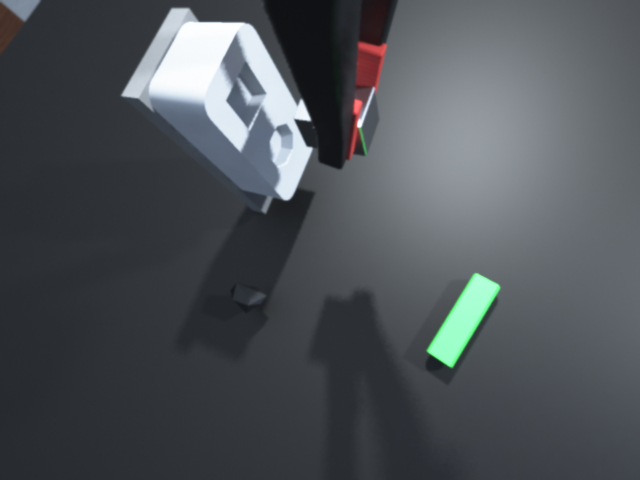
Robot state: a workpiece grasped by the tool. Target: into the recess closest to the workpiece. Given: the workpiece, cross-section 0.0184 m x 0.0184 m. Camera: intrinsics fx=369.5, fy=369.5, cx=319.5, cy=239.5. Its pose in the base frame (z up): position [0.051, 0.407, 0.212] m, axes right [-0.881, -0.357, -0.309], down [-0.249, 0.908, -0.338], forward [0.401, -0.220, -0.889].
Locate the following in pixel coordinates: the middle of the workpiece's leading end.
(306, 114)
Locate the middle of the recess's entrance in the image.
(247, 97)
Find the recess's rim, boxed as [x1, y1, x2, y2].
[225, 60, 267, 130]
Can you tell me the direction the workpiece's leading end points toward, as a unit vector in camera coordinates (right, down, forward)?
[-0.91, -0.23, 0.34]
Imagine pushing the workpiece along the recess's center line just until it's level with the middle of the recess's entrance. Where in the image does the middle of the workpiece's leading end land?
(245, 106)
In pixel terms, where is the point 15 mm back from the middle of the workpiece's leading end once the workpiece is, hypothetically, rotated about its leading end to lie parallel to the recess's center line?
(339, 119)
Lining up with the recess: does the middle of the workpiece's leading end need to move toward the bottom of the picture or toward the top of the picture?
up
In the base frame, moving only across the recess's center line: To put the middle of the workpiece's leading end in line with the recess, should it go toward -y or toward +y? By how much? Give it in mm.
-y, 4.4 mm
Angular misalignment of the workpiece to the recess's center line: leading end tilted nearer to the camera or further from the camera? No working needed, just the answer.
nearer
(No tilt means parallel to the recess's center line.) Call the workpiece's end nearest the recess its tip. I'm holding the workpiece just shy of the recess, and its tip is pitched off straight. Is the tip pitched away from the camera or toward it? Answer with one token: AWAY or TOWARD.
TOWARD
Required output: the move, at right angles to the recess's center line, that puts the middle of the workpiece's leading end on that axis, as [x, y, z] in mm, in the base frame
[0.0, -4.4, 1.1]
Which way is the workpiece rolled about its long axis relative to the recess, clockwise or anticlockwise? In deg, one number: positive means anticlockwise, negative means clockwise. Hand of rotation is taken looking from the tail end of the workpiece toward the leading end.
-3
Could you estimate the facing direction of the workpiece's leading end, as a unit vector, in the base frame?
[1.00, 0.04, 0.06]
